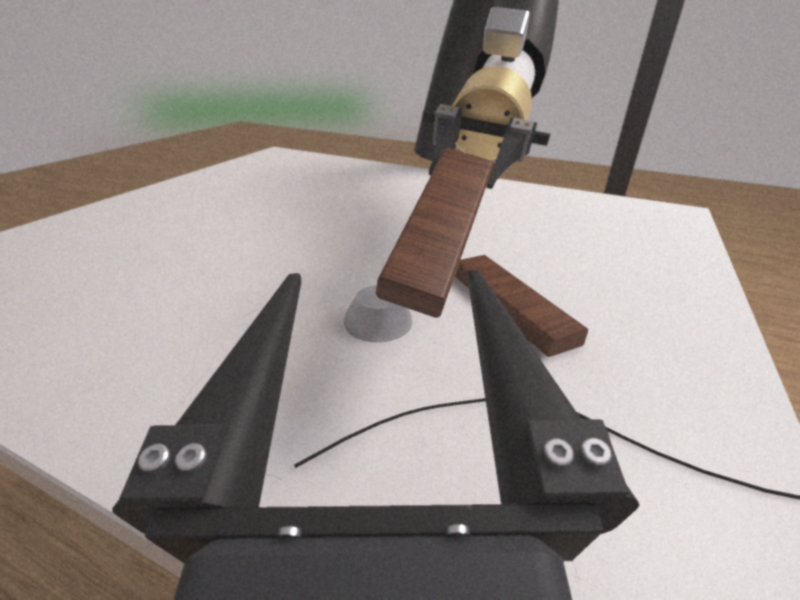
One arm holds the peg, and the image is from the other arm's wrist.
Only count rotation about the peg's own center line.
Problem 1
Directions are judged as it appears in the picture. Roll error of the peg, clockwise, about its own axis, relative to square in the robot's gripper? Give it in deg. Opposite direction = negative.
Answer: 6
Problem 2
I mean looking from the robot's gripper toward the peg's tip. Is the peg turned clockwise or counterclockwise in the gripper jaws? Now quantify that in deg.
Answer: Counterclockwise, 6°
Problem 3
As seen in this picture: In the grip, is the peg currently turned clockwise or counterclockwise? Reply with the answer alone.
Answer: Clockwise
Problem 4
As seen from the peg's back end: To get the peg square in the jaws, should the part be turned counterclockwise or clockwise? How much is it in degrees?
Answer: Clockwise, 6°
